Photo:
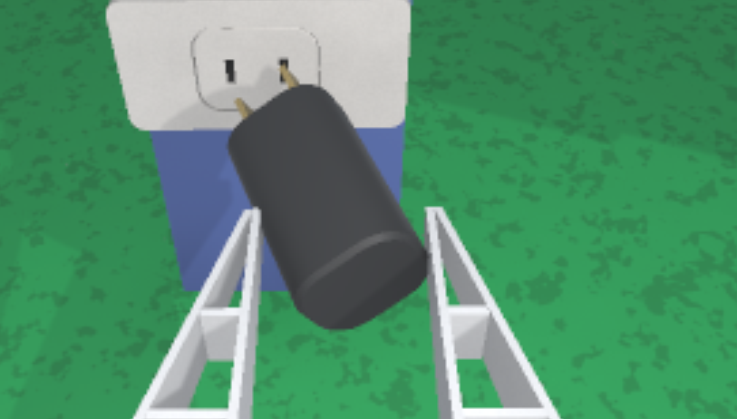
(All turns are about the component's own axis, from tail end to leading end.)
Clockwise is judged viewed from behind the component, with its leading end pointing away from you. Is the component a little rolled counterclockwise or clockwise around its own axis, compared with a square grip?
counterclockwise

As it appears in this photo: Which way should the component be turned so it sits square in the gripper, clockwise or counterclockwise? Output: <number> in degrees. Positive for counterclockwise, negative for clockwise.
-28

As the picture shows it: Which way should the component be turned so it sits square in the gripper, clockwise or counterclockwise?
clockwise
